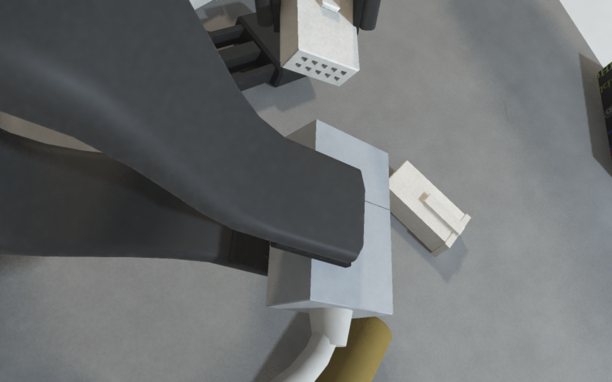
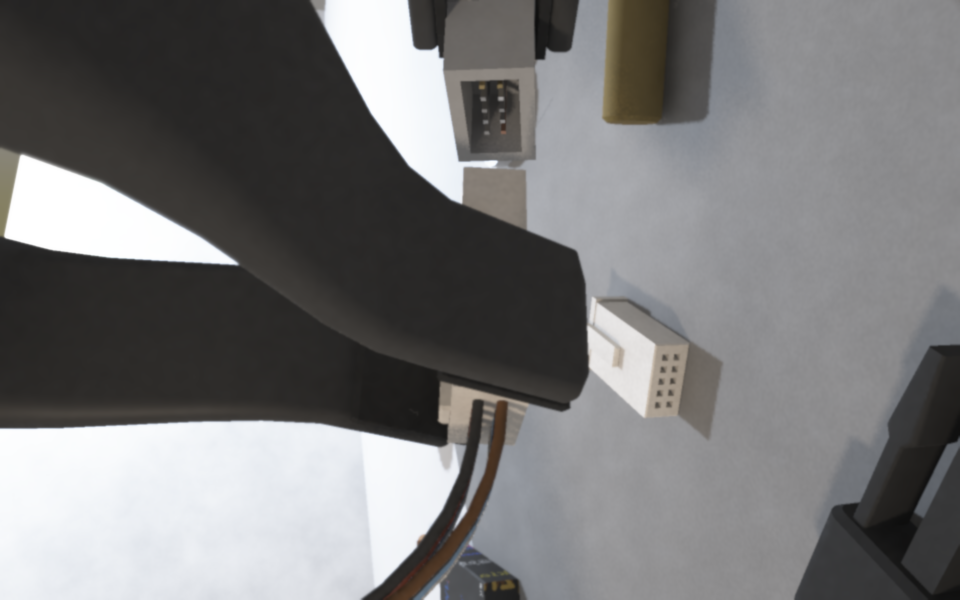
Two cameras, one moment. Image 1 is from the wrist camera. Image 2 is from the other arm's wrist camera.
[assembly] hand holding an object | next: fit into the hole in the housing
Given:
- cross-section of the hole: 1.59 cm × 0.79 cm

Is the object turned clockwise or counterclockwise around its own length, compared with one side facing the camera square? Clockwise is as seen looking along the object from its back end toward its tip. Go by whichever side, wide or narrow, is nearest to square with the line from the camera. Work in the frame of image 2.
Clockwise

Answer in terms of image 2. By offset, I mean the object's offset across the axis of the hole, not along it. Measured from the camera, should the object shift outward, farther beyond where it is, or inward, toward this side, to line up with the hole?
Outward

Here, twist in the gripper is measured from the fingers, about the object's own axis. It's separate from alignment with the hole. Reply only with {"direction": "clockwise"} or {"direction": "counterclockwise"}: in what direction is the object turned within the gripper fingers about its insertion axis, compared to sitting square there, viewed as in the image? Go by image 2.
{"direction": "counterclockwise"}

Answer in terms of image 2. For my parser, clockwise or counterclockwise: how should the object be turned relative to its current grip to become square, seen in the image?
clockwise

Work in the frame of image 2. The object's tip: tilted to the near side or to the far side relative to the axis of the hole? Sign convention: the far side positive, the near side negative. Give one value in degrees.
4

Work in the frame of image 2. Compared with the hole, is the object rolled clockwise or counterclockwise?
Clockwise

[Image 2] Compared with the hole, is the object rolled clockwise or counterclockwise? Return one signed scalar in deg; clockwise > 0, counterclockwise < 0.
8
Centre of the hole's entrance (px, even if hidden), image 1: (333, 147)
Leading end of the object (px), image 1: (320, 69)
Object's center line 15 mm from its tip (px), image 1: (318, 13)
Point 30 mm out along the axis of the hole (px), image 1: (335, 31)
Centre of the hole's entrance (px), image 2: (492, 118)
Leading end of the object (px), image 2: (489, 205)
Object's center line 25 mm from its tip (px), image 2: (487, 385)
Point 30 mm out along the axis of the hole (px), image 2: (488, 308)
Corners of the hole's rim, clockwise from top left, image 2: (460, 81), (518, 79), (521, 152), (470, 153)
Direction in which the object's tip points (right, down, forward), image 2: [0.02, -0.87, 0.50]
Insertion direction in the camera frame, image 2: [0.03, -0.90, 0.43]
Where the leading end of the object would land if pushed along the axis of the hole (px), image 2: (491, 99)
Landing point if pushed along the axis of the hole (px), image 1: (318, 140)

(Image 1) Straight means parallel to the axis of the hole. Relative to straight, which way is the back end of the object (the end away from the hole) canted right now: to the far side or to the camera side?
Camera side

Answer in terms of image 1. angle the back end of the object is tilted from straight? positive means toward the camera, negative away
+2°
